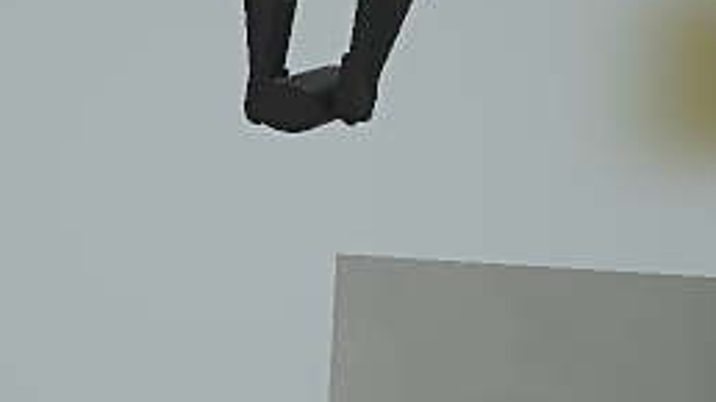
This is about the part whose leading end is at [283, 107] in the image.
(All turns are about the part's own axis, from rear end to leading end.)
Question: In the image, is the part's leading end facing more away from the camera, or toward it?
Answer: toward
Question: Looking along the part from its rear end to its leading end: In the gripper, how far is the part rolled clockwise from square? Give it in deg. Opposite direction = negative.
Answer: -13
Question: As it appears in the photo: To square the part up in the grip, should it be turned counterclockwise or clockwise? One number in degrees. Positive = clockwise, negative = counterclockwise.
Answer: -13
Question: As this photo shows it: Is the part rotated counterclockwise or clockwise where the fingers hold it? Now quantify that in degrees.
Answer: 13° clockwise
